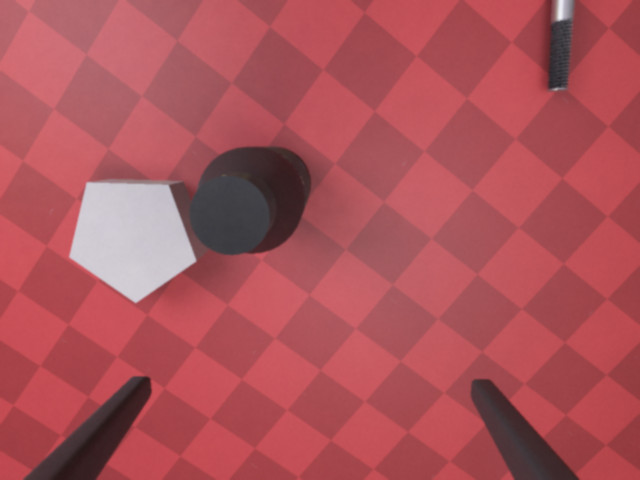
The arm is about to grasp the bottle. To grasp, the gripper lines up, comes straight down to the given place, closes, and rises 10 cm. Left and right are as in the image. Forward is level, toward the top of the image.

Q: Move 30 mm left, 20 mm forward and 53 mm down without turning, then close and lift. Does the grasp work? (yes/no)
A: no

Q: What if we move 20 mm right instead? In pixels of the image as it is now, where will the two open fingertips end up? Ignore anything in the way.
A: (217, 386) and (538, 389)

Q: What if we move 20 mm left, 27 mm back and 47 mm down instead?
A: (154, 382) and (380, 384)

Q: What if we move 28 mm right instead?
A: (246, 386) and (568, 389)

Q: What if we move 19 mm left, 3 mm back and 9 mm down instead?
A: (104, 379) and (400, 382)

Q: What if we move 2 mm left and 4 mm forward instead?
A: (144, 374) and (465, 377)

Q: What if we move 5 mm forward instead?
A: (149, 368) and (472, 371)

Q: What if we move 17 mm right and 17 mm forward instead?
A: (205, 332) and (536, 334)
